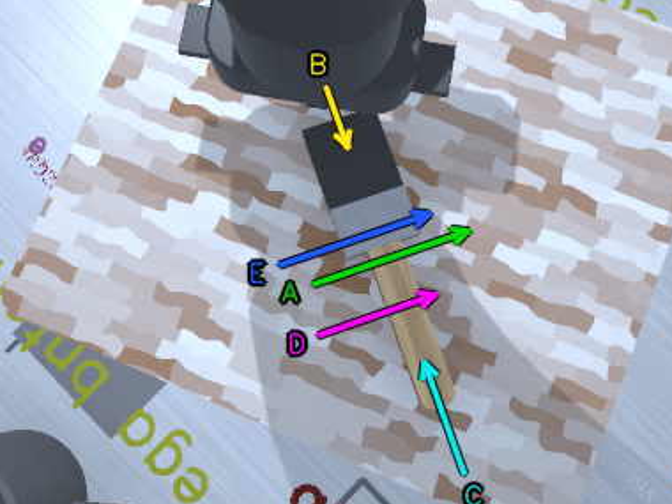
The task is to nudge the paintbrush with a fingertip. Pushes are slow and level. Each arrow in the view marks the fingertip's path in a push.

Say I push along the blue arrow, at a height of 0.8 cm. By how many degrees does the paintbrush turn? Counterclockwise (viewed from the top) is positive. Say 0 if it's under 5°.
-33
